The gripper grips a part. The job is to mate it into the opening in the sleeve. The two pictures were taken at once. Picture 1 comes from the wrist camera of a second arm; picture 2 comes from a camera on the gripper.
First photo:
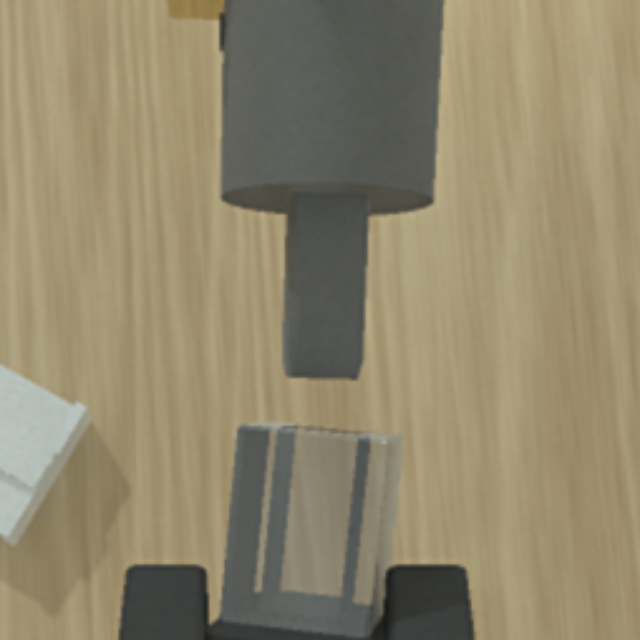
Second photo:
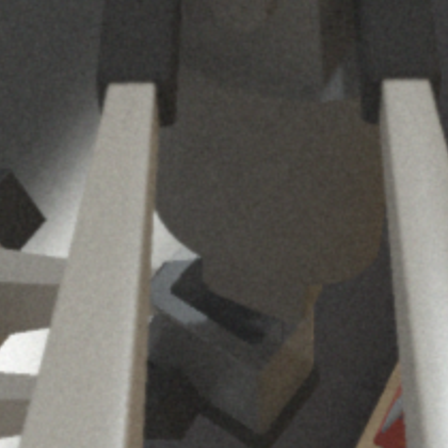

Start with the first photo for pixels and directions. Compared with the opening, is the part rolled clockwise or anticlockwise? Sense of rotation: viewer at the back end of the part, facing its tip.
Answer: Anticlockwise
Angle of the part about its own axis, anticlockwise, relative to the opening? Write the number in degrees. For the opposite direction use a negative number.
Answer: 11
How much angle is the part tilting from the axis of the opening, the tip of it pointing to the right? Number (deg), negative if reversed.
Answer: 4
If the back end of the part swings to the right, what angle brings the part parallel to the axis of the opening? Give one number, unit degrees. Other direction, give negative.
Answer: 4
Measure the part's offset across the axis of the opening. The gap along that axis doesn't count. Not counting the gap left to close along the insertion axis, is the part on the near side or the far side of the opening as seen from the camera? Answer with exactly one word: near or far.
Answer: far
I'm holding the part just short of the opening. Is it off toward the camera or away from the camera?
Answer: It's off away from the camera.
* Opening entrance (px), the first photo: (326, 429)
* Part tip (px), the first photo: (320, 378)
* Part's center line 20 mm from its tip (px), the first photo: (326, 188)
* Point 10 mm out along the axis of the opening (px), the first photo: (336, 334)
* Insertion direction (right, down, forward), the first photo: [-0.10, 0.98, 0.16]
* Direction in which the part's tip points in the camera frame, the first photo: [-0.03, 0.98, 0.17]
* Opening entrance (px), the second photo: (226, 300)
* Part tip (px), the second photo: (262, 291)
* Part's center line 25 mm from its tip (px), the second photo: (264, 186)
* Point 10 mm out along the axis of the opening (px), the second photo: (224, 265)
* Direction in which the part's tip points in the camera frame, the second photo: [-0.02, 0.75, 0.66]
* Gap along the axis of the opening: 5.3 mm
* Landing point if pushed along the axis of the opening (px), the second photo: (262, 310)
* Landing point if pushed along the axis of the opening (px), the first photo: (315, 427)
